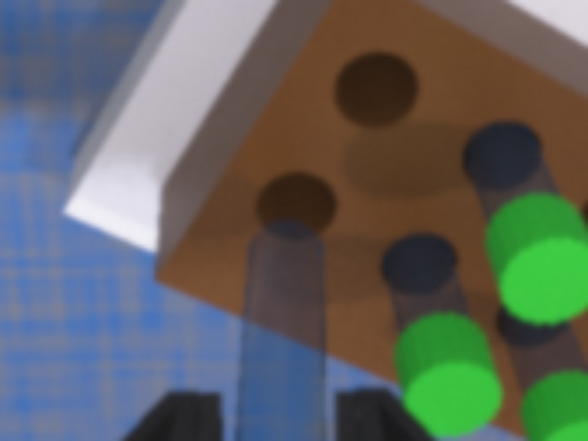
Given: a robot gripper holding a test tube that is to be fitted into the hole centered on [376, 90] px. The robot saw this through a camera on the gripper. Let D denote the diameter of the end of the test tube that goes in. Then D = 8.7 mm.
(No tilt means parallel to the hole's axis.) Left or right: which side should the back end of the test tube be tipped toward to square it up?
Right
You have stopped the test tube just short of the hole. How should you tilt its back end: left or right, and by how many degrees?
Right, 4°
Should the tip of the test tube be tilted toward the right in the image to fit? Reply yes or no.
no
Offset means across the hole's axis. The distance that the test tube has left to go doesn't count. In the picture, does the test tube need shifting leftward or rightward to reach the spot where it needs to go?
It needs shifting rightward.
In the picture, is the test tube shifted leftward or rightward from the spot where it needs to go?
It's shifted leftward.
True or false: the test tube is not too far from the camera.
False
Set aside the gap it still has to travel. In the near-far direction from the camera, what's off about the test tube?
It's too far from the camera.
